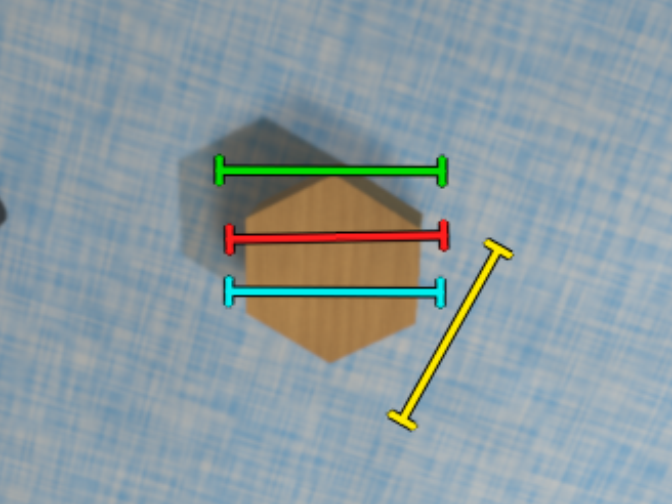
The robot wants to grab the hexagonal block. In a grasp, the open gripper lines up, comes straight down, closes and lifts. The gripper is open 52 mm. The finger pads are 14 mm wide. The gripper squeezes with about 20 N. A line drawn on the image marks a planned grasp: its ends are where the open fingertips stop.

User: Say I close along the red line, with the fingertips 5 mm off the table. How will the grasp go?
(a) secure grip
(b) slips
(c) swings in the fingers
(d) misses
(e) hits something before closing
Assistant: a
